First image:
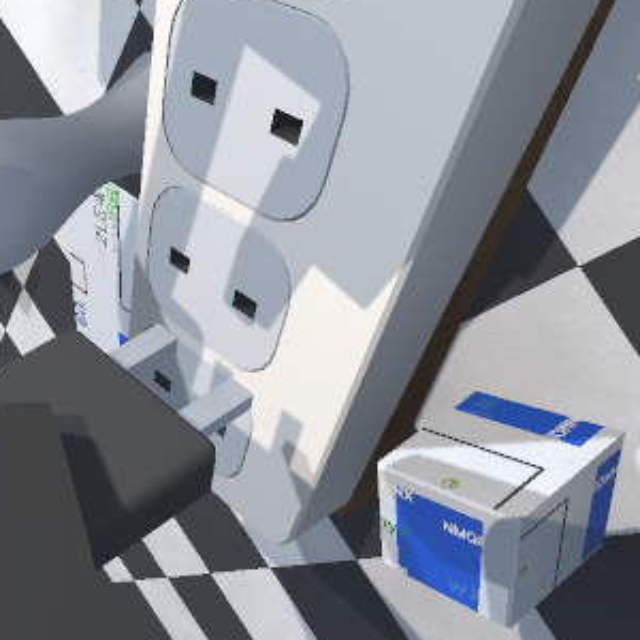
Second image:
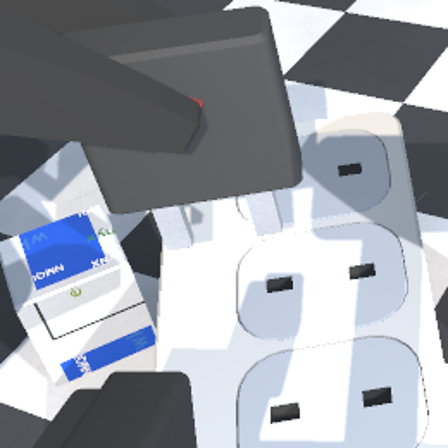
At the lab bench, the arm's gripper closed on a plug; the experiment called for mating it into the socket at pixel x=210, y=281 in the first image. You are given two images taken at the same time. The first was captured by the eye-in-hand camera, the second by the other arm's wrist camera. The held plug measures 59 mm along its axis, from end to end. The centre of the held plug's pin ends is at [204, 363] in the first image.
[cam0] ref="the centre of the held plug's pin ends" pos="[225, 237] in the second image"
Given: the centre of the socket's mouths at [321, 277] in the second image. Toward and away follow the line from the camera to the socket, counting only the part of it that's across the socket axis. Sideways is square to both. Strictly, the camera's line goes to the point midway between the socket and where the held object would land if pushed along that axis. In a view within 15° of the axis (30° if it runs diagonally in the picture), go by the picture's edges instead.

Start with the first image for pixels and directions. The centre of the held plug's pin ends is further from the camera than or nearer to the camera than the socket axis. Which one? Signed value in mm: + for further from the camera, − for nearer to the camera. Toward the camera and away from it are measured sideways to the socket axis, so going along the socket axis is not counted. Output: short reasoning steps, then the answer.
The first image: leading end at [204, 363], socket at [210, 281]
The second image: leading end at [225, 237], socket at [321, 277]
Let g be the gap along the axis, d the offset away from the first image's camera, and s the offset downward in the first image
s ≈ 15.4 mm
In the first image it looks 7.4 mm out along the axis: 0.77 g + 0.63 d - 0.04 s = 7.4
In the second image it looks -20.1 mm across the axis (right is positive): 0.74 d - 0.67 s = -20.1
Solving: g = 21.2 mm, d = -13.2 mm
Final answer: -13.2
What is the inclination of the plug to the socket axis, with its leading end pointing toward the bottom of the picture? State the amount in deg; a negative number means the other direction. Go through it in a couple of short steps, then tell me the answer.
Leading end at [204, 363]
30 mm back along its center line: [92, 434]
If it were straight, that would be at [91, 424]
The difference has a component of 10.0 px toward the bottom of the picture
At about 5.08 px/mm, that's 10.0 / 5.08 = 2.0 mm
Its rear end leans asin(2.0 / 30) = 4° that way, so its leading end points toward the top of the picture
Final answer: -4
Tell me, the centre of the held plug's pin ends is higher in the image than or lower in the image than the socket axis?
Lower
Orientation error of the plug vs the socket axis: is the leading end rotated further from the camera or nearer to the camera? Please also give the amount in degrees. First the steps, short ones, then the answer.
Leading end at [204, 363]
30 mm back along its center line: [92, 434]
If it were straight, that would be at [91, 424]
The difference has a component of 4.5 px further from the camera
At about 2.26 px/mm, that's 4.5 / 2.26 = 2.0 mm
Its rear end leans asin(2.0 / 30) = 4° that way, so its leading end points nearer to the camera
Final answer: Nearer, 4°
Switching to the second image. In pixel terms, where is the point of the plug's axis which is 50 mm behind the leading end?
[171, 69]
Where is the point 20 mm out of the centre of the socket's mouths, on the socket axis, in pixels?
[308, 228]
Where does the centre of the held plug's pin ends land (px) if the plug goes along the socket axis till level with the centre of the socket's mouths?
[244, 290]
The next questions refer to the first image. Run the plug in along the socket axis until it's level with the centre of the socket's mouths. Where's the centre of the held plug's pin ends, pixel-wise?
[275, 325]
